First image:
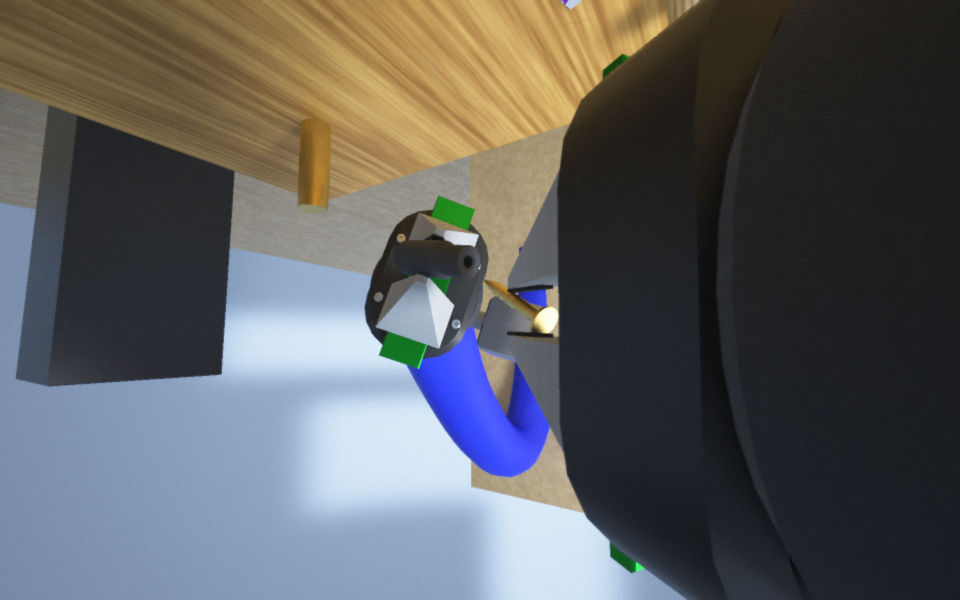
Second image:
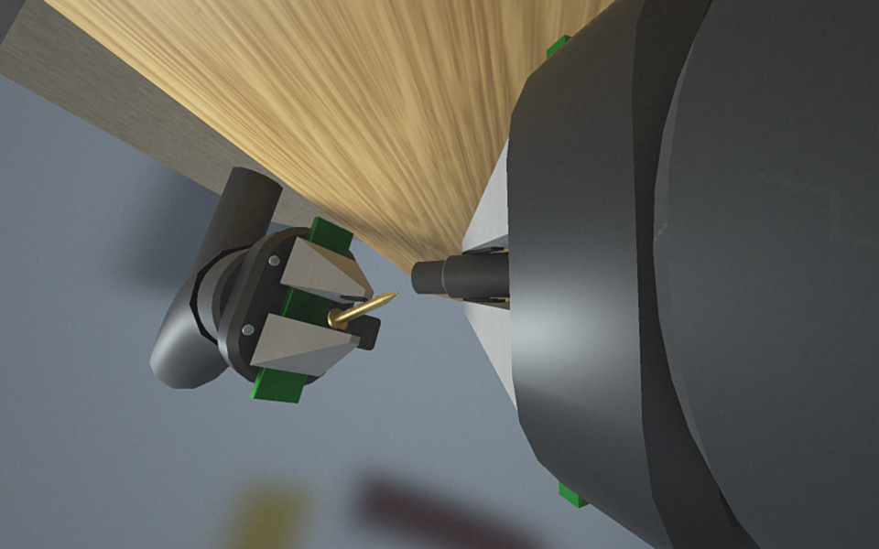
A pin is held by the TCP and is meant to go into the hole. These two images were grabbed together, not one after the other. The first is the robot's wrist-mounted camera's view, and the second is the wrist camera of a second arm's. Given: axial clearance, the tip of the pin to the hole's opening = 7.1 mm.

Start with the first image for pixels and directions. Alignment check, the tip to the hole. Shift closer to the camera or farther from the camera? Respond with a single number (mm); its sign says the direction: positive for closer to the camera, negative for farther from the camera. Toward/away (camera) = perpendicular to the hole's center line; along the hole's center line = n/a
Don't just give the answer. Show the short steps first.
The first image: tip at (484, 280), hole at (469, 261)
The second image: tip at (397, 292), hole at (418, 278)
Let g be the gap along the axis, d the offset away from the first image's camera, and s the offset downward in the first image
s ≈ 6.0 mm
In the first image it looks 5.8 mm out along the axis: 0.69 g + 0.72 d - 0.02 s = 5.8
In the second image it looks 7.9 mm out along the axis: 0.88 g + 0.45 d + 0.17 s = 7.9
Solving: g = 7.1 mm, d = 1.4 mm
Answer: 1.4

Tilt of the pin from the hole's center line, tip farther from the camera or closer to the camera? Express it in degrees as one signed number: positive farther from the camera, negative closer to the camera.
8

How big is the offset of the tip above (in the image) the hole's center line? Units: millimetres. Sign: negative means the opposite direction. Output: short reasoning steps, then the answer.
Tip at (484, 280), hole at (469, 261)
Gap along the axis ≈ 7.1 mm
Pushed straight in, it lands at (470, 278)
Its miss has a component of 16.5 px down in the image
Scale that way ≈ 2.75 px/mm
Offset = 16.5 / 2.75 = 6.0 mm
Answer: -6.0

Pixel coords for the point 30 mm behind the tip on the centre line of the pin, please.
(540, 318)

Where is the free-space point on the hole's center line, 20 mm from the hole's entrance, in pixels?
(511, 264)

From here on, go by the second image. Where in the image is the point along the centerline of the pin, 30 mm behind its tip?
(340, 318)

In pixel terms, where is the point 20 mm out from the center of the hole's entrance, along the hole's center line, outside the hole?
(374, 279)

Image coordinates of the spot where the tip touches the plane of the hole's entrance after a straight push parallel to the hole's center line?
(414, 292)
